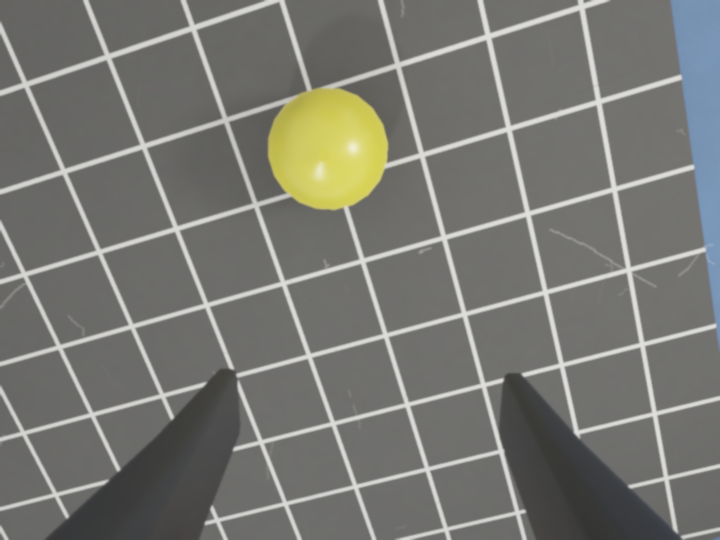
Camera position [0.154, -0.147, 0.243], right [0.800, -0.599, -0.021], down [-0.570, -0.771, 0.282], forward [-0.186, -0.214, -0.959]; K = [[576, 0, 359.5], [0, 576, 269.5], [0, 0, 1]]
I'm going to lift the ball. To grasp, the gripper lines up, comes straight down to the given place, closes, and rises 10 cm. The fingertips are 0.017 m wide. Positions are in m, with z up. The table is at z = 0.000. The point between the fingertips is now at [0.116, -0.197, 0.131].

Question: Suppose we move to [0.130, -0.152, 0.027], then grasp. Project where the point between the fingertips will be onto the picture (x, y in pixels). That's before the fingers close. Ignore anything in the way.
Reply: [329, 152]

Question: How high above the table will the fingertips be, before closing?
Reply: 0.027 m

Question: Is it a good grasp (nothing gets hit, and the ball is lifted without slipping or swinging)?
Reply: Yes.
